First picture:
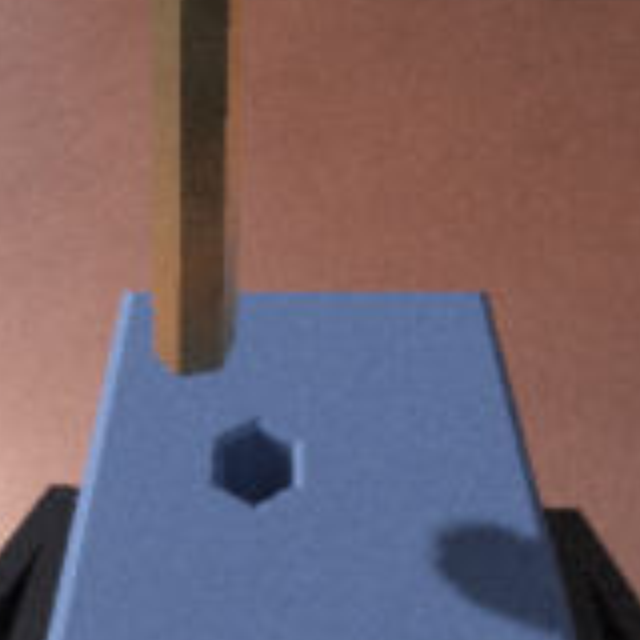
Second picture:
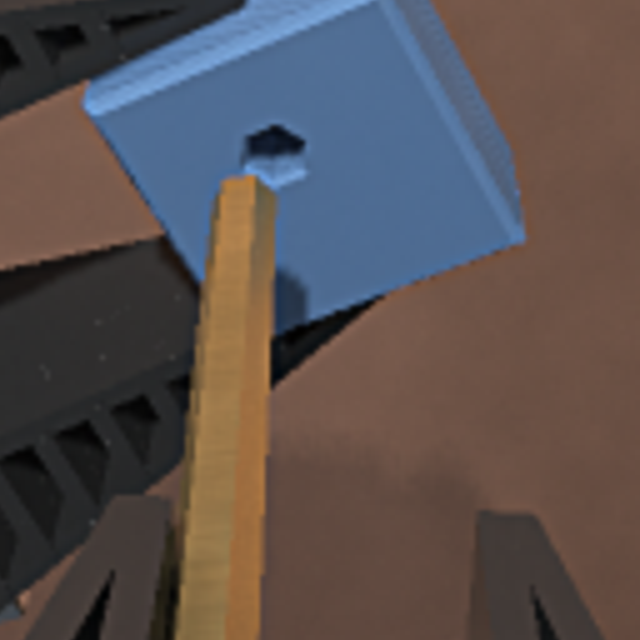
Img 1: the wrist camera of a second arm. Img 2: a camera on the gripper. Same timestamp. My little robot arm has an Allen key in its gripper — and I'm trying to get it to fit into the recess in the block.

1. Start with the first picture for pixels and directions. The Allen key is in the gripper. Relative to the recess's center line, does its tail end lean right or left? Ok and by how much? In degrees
Right, 1 degree
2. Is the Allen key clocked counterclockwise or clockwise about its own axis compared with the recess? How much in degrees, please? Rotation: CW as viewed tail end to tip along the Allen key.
Clockwise, 17 degrees
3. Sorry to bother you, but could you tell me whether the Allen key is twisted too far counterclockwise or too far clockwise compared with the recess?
Clockwise
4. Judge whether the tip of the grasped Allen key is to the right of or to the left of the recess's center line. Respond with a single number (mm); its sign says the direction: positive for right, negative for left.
-4.8
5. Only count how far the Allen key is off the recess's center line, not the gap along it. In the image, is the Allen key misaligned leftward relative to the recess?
Yes
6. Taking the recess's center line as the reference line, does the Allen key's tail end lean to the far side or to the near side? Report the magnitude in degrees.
Far side, 2 degrees
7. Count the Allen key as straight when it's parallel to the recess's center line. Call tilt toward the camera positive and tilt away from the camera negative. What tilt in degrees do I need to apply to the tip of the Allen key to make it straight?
-2°
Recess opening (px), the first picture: (257, 460)
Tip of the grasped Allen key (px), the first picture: (195, 349)
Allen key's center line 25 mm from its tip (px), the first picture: (198, 55)
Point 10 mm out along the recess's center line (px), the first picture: (258, 362)
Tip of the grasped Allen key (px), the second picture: (244, 197)
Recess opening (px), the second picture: (274, 156)
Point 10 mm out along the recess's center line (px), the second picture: (268, 225)
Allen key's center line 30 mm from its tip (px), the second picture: (221, 493)
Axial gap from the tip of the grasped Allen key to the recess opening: 11.1 mm
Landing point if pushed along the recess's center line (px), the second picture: (254, 121)
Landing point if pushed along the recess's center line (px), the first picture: (196, 460)
